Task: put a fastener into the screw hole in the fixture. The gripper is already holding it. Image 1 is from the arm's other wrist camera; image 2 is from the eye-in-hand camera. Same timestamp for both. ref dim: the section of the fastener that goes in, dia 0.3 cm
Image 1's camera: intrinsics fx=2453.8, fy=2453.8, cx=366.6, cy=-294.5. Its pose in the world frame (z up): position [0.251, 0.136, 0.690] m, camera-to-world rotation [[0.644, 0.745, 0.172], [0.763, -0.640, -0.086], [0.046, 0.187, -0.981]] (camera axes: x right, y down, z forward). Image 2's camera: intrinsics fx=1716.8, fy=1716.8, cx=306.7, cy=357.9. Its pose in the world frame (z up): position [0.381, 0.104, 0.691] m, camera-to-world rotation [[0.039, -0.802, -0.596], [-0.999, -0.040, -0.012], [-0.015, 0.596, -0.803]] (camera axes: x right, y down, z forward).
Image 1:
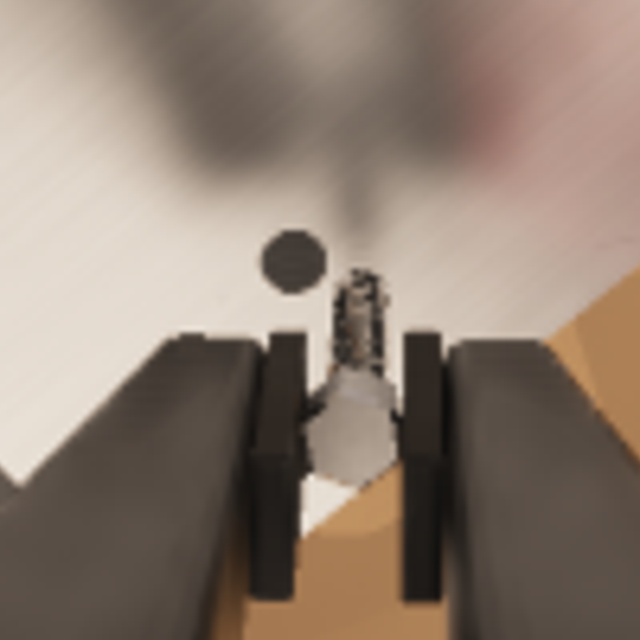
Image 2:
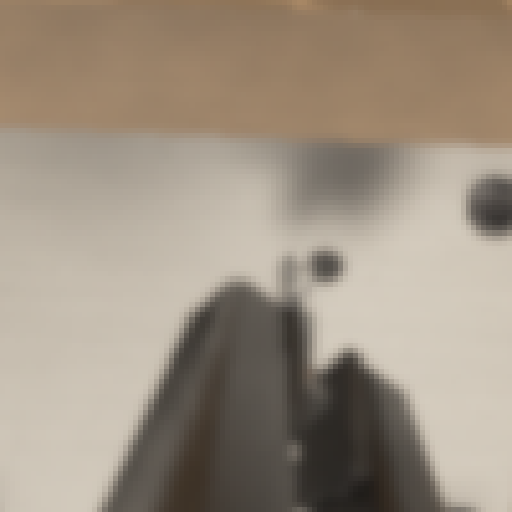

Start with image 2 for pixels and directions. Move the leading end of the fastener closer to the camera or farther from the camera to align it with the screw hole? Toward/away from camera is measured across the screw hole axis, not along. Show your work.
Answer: Image 2: tip at (295, 264), screw hole at (324, 266)
Image 1: tip at (362, 292), screw hole at (293, 262)
Let g be the gap along the axis, d the offset away from image 2's camera, and s the offset to the right in image 2
s ≈ -2.6 mm
In image 2 it looks -0.2 mm out along the axis: 0.55 g + 0.83 d + 0.01 s = -0.2
In image 1 it looks 1.8 mm out along the axis: 0.4 g - 0.71 d + 0.58 s = 1.8
Solving: g = 3.6 mm, d = -2.6 mm
Answer: farther

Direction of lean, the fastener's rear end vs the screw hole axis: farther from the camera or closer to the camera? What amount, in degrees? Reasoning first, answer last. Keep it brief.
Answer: Tip at (295, 264)
10 mm back along its center line: (296, 337)
If it were straight, that would be at (293, 330)
The difference has a component of 7.5 px farther from the camera
At about 9.71 px/mm, that's 7.5 / 9.71 = 0.8 mm
Its rear end leans asin(0.8 / 10) = 5° that way, so its tip points closer to the camera
Answer: 5° farther

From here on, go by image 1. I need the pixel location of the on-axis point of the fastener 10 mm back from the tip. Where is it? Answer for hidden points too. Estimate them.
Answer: (356, 368)

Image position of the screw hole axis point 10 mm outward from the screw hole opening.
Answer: (296, 341)

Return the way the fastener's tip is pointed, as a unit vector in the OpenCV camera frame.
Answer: [0.03, -0.15, 0.99]

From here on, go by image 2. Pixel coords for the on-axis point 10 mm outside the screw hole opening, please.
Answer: (324, 331)

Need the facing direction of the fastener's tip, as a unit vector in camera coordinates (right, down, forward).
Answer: [-0.01, -0.66, 0.75]

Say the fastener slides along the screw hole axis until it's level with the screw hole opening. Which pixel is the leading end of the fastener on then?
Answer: (296, 241)

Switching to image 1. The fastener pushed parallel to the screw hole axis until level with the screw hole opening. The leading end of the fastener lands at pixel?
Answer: (359, 265)
